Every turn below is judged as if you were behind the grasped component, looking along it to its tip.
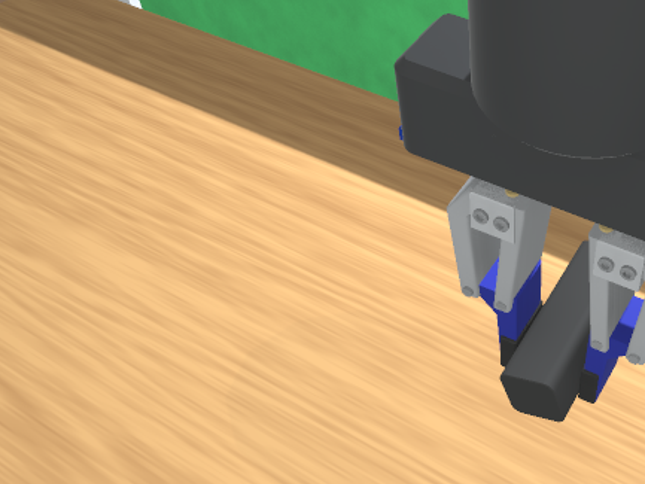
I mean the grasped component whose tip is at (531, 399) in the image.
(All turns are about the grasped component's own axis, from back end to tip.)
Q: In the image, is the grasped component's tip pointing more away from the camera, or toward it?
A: Toward
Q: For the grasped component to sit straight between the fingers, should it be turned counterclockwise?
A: Yes
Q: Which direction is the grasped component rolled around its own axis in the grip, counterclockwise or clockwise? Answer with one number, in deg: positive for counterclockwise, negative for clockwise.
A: -17
